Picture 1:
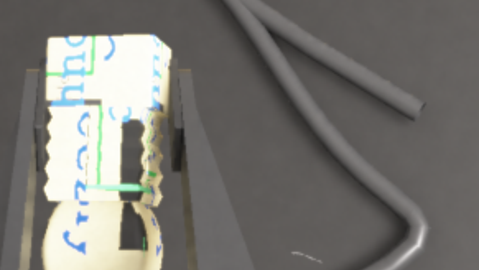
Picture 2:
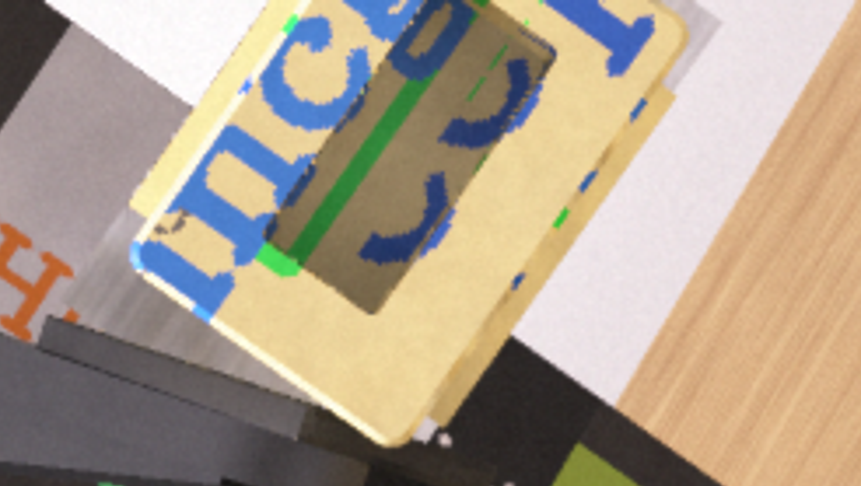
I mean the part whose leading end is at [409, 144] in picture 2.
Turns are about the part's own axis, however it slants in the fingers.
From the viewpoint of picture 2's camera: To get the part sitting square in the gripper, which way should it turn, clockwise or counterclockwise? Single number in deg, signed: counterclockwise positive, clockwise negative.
16.6

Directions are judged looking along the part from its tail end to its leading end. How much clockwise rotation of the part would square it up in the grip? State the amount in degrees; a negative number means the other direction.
16.6

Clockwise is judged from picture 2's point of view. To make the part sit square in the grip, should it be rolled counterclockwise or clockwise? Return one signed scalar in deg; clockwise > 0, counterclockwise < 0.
-16.6
